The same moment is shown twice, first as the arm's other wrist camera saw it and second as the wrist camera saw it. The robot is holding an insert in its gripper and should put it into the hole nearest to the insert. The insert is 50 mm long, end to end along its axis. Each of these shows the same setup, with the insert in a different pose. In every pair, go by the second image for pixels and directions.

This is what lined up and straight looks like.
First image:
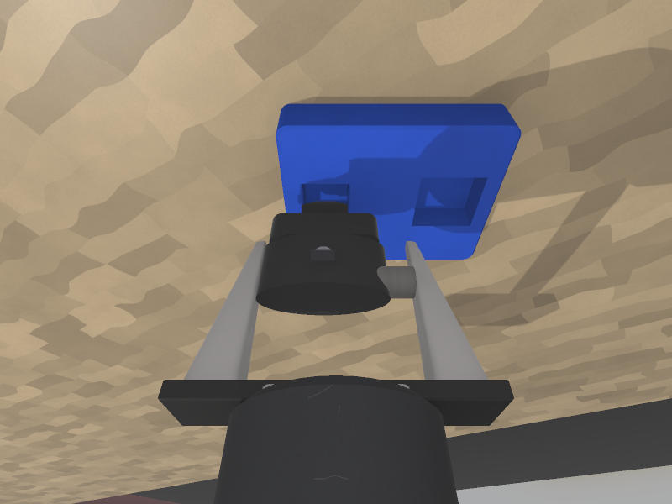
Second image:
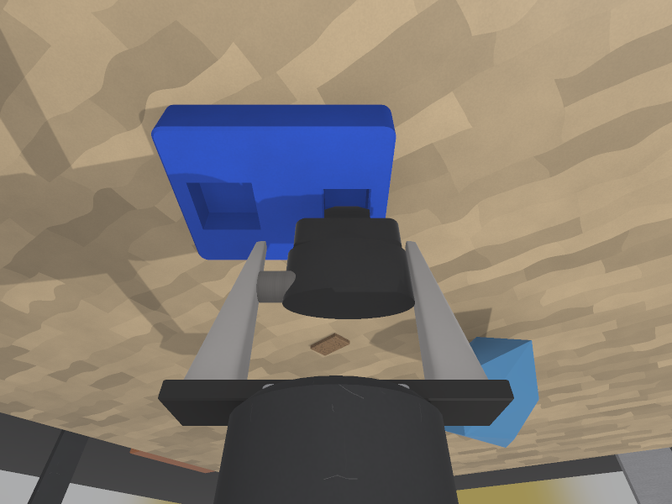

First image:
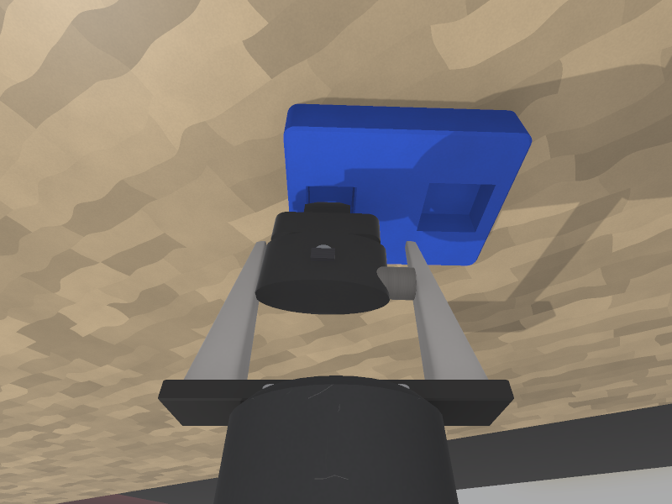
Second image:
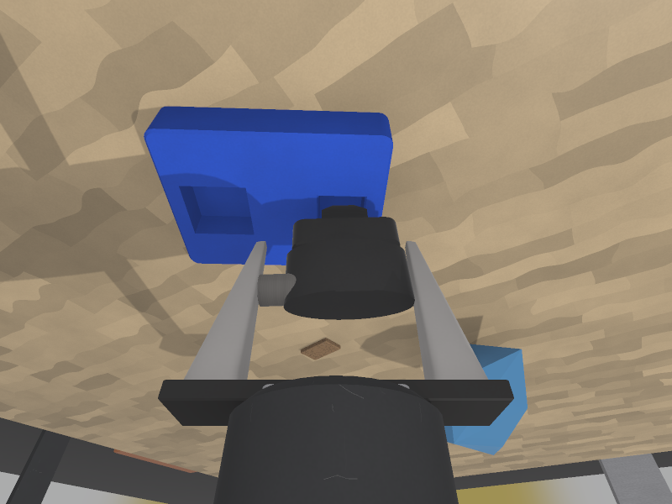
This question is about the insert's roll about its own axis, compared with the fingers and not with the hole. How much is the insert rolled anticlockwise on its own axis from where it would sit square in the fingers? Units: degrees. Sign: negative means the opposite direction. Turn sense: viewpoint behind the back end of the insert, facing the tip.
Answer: 0.0
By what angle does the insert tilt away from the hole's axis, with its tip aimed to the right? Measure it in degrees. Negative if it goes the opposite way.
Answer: -2.2
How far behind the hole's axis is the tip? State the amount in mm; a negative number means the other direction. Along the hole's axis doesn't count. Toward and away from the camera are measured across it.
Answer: -1.9
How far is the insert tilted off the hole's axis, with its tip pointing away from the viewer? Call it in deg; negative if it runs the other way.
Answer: -1.9

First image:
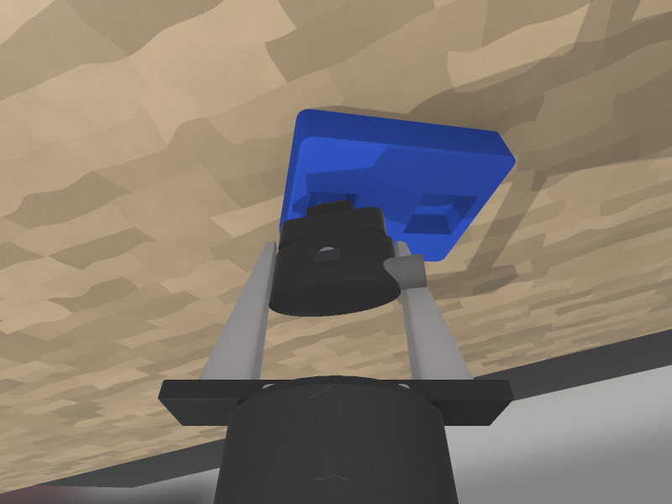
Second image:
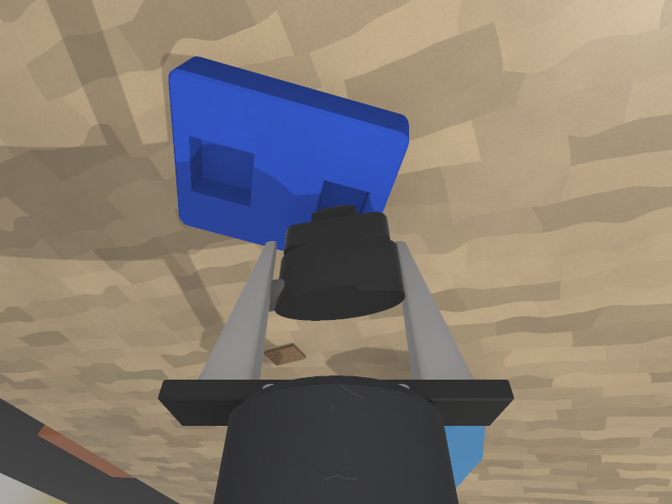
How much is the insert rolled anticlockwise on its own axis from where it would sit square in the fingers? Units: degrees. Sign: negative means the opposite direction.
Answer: 12.3
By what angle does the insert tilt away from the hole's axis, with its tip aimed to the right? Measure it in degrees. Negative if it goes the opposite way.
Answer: -9.2
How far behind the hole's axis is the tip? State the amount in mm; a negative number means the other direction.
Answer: 3.1
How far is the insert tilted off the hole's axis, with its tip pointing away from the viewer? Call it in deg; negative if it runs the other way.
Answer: -4.7

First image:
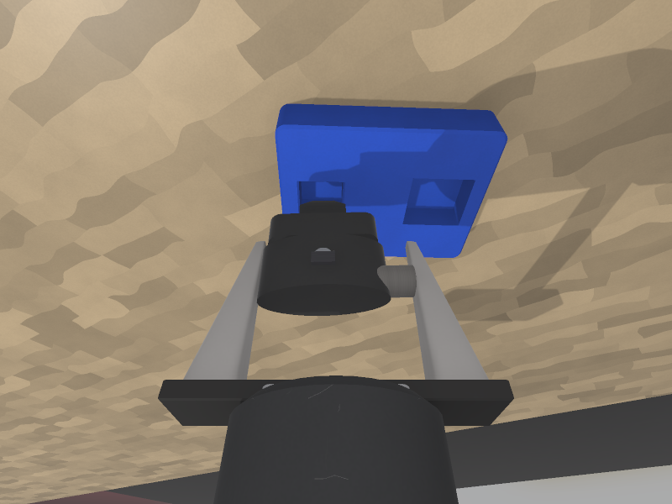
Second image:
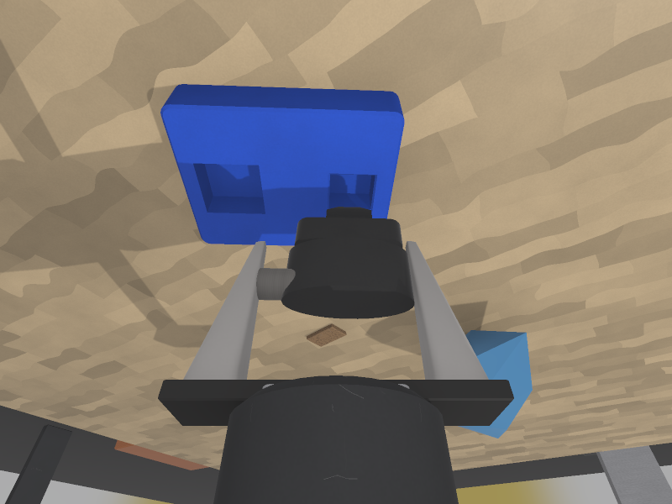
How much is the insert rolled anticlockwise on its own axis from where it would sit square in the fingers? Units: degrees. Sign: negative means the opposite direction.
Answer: 0.0
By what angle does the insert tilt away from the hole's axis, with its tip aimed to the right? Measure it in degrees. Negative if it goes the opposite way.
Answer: 1.7
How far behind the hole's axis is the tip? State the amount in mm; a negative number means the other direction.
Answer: 3.9
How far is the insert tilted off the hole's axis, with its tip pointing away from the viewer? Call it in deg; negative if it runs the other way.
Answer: 1.5
